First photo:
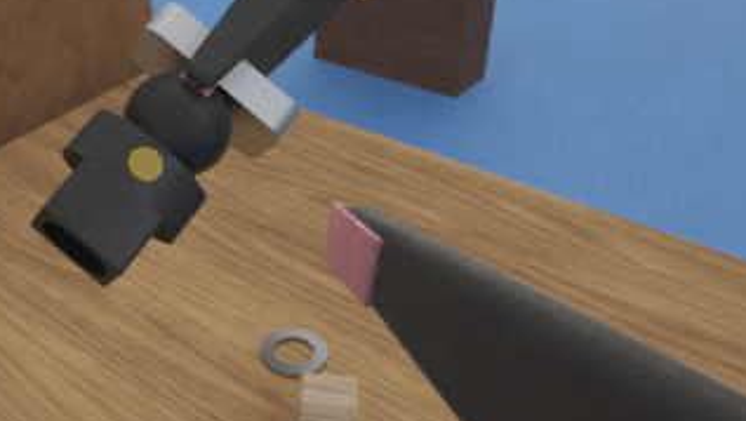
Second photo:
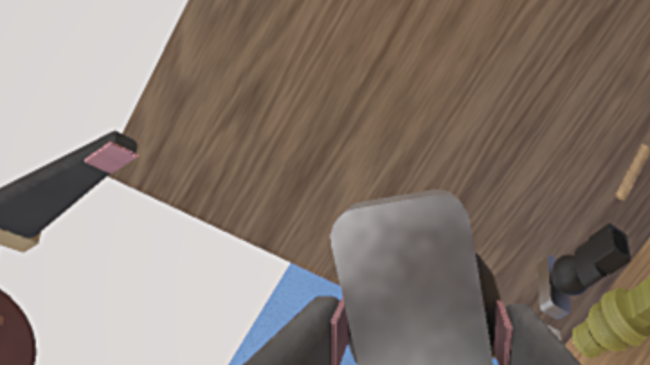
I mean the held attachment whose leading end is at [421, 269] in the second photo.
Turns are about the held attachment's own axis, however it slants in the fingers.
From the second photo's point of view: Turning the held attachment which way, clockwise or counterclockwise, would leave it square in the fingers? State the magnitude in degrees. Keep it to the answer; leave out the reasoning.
13° clockwise
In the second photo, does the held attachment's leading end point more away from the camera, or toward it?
away
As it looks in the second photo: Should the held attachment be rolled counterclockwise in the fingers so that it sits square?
no
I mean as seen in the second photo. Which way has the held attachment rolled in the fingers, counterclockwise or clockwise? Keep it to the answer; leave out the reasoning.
counterclockwise
